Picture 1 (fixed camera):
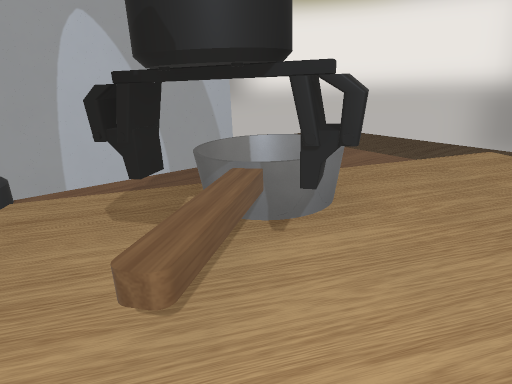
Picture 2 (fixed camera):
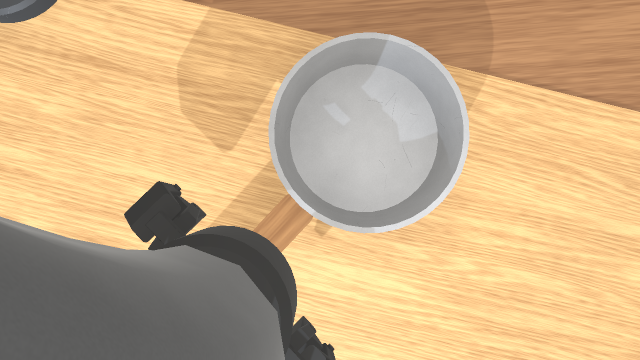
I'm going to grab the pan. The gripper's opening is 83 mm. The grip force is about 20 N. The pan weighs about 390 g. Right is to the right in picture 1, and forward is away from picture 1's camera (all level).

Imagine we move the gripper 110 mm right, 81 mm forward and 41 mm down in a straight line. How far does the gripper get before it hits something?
About 45 mm
